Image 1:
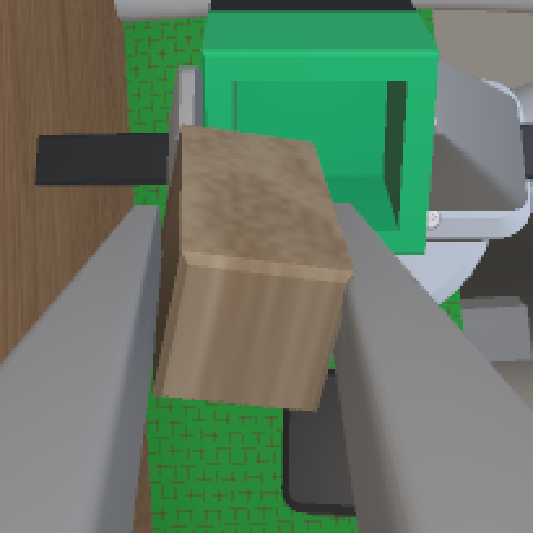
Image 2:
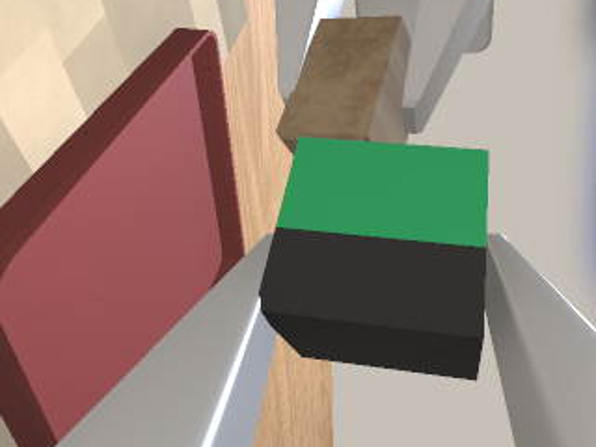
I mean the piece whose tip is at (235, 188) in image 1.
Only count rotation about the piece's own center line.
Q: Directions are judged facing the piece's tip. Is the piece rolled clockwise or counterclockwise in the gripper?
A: Counterclockwise
